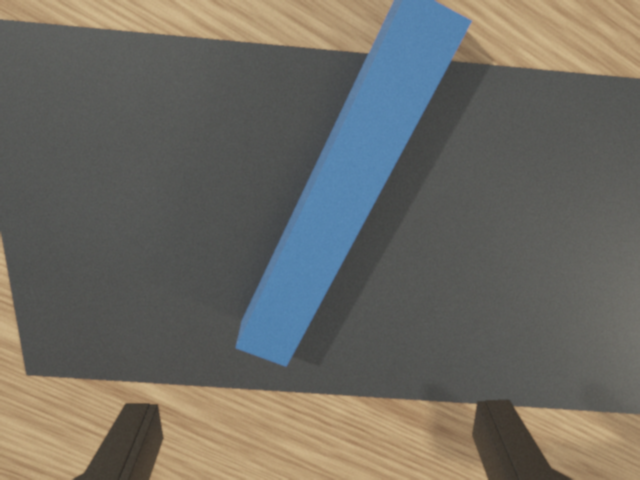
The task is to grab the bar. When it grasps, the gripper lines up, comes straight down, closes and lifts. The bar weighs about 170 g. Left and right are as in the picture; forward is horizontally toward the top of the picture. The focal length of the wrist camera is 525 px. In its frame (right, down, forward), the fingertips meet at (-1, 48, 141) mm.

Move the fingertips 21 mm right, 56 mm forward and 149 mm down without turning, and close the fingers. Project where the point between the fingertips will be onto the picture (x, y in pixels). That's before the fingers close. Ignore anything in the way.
(359, 105)

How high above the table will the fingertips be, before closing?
18 mm

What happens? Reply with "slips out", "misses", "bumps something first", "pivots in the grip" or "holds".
pivots in the grip
